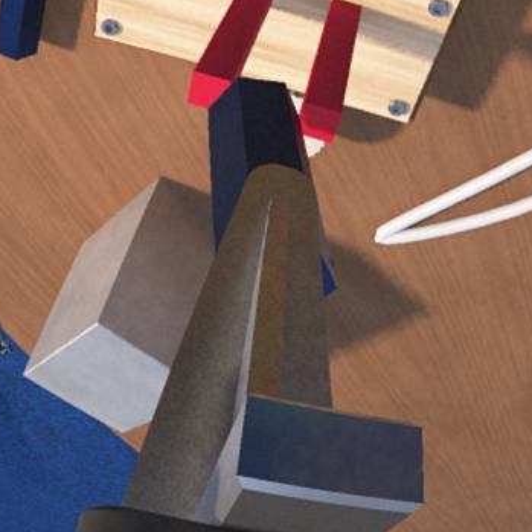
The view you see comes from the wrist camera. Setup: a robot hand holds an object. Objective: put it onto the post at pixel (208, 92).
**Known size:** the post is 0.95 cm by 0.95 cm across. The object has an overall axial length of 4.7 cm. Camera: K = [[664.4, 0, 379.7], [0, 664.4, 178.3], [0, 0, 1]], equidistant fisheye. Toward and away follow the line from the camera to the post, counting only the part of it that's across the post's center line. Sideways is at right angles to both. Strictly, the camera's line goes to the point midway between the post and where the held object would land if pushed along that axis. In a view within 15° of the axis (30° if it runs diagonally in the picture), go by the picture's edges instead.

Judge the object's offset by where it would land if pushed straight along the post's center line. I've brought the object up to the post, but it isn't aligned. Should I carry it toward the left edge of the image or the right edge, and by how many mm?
The left edge, 11.2 mm

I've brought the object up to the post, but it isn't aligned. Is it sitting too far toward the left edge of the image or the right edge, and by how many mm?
The right edge, 11.2 mm

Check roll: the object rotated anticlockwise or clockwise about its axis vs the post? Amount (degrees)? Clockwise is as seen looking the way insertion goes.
anticlockwise, 0.6°

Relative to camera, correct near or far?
Far

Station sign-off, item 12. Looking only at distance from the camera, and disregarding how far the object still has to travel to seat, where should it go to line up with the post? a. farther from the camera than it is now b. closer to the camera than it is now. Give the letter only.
a

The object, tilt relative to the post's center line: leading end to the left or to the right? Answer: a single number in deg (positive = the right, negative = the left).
-15.7

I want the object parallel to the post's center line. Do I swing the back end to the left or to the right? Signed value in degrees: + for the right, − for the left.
-15.7
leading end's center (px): [254, 112]
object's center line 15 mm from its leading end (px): [259, 157]
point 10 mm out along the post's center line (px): [197, 117]
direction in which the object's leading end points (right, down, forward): [-0.22, -0.67, 0.71]

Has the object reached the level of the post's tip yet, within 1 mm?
no
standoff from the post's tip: 11.8 mm
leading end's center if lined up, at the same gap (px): [194, 122]
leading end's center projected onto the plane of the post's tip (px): [265, 82]
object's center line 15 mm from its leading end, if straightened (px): [238, 156]
